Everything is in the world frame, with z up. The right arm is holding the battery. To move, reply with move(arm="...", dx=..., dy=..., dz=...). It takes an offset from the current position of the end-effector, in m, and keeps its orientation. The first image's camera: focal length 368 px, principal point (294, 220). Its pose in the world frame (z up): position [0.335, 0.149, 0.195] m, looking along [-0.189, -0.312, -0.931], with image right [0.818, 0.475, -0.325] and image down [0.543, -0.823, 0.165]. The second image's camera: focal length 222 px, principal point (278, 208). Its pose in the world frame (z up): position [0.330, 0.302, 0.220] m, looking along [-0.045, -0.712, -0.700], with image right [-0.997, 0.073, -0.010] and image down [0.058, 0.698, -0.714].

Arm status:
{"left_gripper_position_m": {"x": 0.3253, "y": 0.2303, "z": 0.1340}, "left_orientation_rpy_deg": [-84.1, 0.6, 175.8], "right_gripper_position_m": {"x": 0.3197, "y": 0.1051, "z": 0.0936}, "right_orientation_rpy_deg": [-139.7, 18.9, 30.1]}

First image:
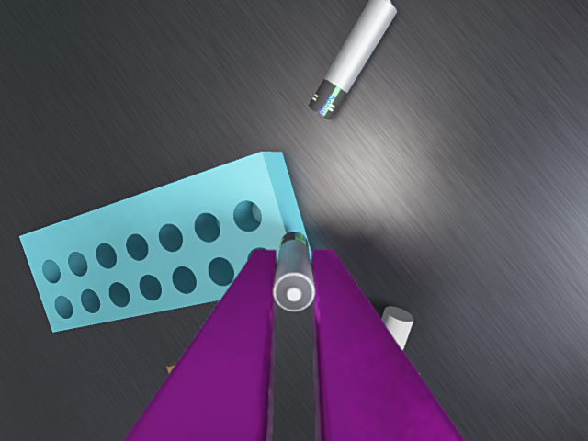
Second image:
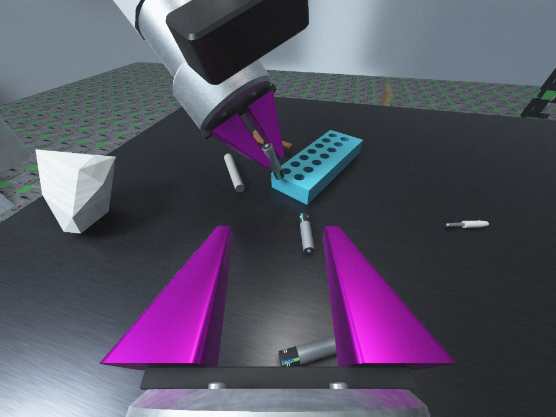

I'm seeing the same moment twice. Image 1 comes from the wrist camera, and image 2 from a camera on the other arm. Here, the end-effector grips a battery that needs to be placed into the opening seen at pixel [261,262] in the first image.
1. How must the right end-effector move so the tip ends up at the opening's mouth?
move(arm="right", dx=-0.0083, dy=-0.0156, dz=-0.0039)
